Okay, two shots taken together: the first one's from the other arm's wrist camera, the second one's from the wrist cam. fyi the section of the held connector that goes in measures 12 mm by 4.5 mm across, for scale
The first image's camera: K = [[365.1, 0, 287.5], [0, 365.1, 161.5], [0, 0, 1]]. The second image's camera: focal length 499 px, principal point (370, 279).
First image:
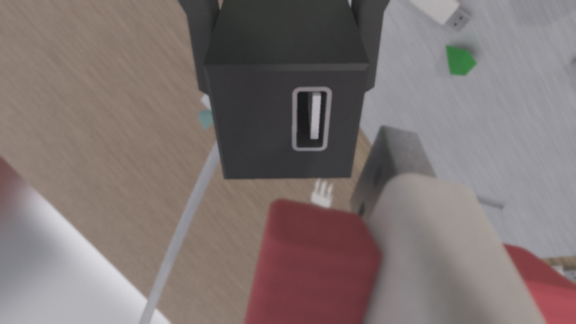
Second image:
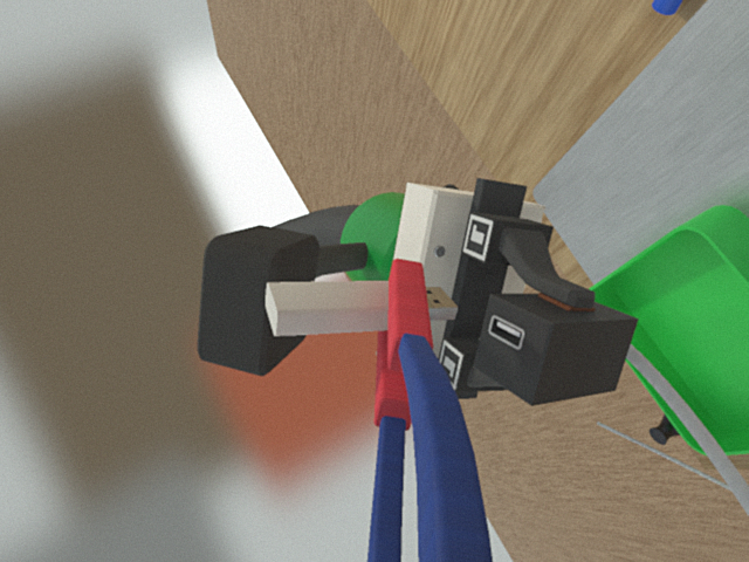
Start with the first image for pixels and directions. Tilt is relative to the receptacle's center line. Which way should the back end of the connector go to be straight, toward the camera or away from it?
Away from the camera, by 10°.
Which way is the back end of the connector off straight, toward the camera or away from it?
Toward the camera, by 10°.
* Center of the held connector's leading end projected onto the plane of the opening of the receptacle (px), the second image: (494, 301)
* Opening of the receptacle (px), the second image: (505, 331)
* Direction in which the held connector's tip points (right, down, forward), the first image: [0.06, -0.57, 0.82]
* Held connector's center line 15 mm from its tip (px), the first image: (405, 265)
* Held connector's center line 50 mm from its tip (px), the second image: (283, 308)
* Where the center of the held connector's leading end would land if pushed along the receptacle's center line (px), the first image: (357, 83)
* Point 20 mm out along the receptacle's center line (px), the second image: (457, 335)
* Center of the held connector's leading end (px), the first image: (380, 168)
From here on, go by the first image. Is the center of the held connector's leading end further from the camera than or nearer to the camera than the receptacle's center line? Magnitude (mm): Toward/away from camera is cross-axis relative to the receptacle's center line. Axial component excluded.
Nearer, 5.8 mm
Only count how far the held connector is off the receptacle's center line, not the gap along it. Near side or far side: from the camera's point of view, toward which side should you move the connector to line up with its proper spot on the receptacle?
Far side
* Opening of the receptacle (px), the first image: (310, 121)
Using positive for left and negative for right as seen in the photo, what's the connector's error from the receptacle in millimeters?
-8.8 mm
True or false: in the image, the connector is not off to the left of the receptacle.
True
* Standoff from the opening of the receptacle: 19.6 mm
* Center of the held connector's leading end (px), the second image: (447, 302)
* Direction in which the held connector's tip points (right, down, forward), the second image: [0.93, -0.01, 0.37]
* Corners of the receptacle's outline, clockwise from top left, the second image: (493, 317), (522, 332), (518, 347), (490, 331)
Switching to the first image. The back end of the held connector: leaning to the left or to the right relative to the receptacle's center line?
Left
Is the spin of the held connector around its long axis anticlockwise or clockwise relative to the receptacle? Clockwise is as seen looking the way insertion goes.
Clockwise
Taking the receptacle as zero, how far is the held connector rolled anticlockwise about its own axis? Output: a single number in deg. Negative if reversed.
-12
